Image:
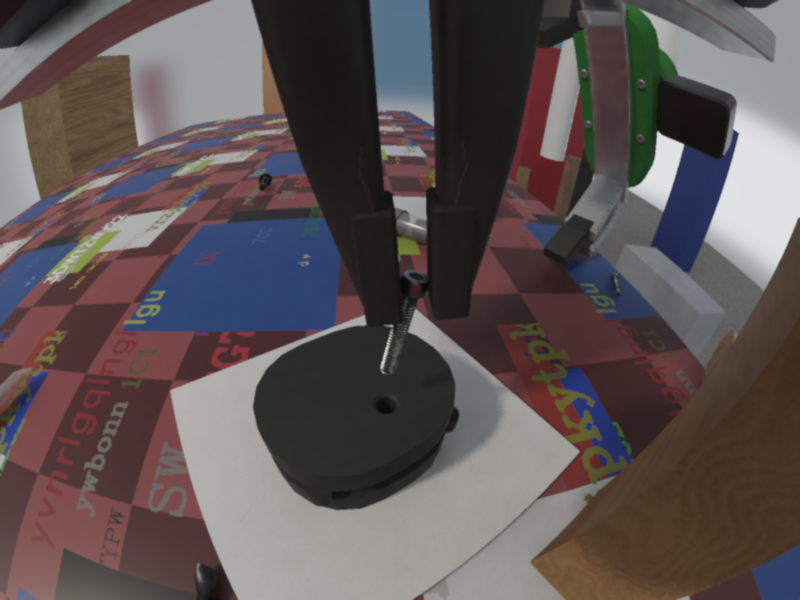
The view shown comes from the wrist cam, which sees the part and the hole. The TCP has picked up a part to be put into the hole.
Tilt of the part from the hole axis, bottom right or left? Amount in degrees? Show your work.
Bottom at (387, 369)
20 mm back along its center line: (415, 279)
If it were straight, that would be at (391, 281)
The difference has a component of 24.0 px right
At about 6.46 px/mm, that's 24.0 / 6.46 = 3.7 mm
Its tail end leans asin(3.7 / 20) = 11° that way, so its bottom points left
Answer: Left, 11 deg
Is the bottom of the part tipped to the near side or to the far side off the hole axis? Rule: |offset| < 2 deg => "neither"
Near side
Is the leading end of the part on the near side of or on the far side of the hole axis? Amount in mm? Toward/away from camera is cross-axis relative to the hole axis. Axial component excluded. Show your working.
Bottom at (387, 369), hole at (386, 404)
Gap along the axis ≈ 9.7 mm
Pushed straight in, it lands at (386, 400)
Its miss has a component of 3.6 px to the far side
Scale that way ≈ 3.79 px/mm
Offset = 3.6 / 3.79 = 0.9 mm
Answer: Far side, 0.9 mm
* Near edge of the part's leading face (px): (387, 375)
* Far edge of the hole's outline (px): (386, 395)
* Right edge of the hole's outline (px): (397, 404)
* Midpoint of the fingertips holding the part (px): (415, 306)
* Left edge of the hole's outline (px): (375, 403)
